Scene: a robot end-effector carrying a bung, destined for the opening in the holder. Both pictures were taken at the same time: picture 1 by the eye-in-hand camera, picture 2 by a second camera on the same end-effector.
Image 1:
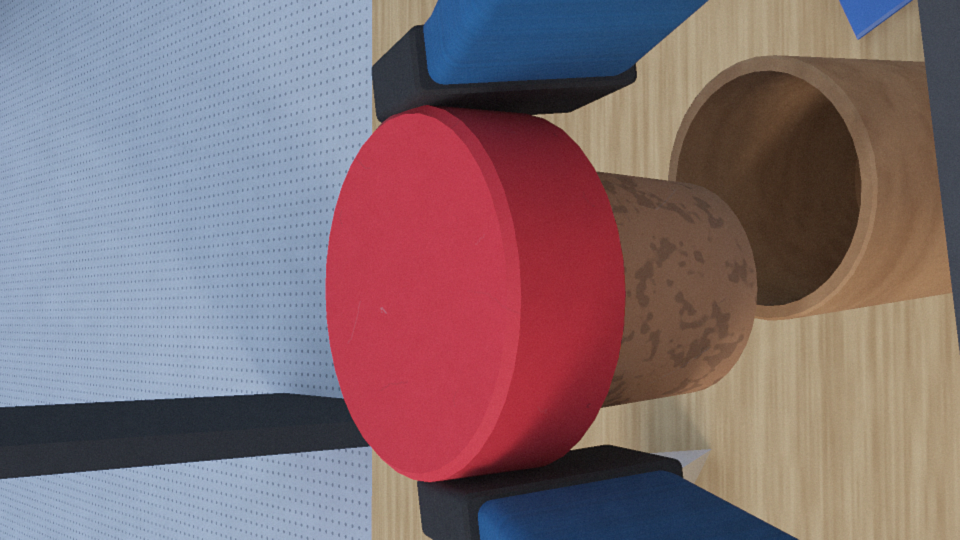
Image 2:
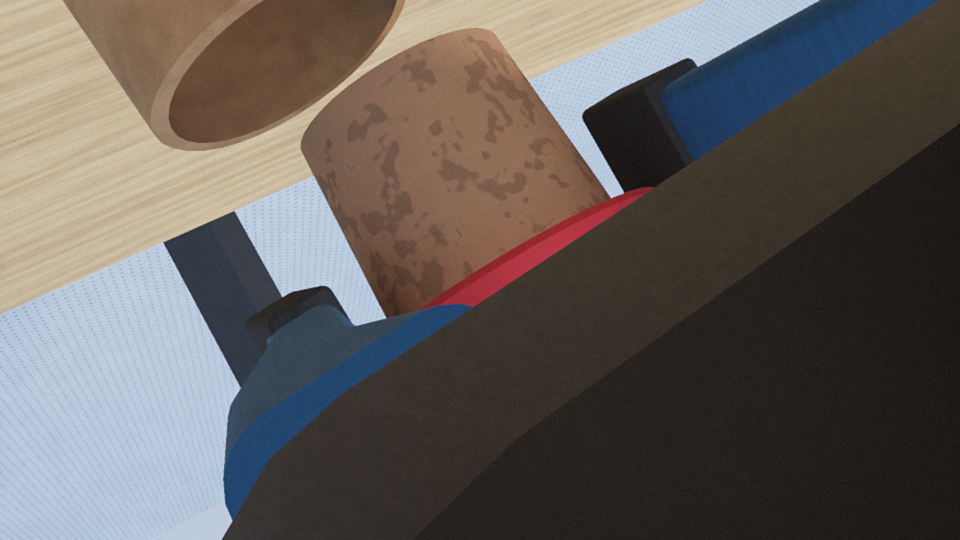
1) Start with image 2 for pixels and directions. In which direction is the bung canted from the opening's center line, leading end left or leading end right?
Right

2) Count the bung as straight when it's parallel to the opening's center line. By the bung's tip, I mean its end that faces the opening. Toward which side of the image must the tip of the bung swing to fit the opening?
Left

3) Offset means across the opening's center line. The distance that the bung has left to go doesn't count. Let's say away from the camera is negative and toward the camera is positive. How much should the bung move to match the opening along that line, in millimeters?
+12.8 mm

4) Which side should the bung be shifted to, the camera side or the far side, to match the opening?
The camera side, 12.8 mm.
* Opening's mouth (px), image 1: (761, 189)
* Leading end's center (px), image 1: (678, 287)
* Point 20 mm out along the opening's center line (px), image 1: (651, 195)
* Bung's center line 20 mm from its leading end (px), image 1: (560, 290)
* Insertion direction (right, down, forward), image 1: [0.81, -0.08, 0.59]
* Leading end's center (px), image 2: (400, 97)
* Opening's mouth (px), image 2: (287, 58)
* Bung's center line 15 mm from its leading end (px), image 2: (461, 197)
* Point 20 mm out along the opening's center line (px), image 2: (385, 195)
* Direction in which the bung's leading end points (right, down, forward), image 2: [-0.51, -0.85, 0.15]
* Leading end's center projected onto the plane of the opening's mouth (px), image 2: (366, 51)
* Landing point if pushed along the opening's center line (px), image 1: (716, 283)
